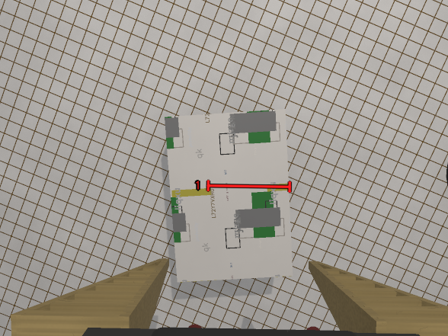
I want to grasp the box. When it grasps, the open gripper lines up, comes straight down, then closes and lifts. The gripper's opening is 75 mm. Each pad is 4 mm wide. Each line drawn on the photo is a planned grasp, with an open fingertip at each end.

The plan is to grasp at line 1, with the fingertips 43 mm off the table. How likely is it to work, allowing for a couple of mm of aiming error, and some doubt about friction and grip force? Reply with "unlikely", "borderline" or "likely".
unlikely
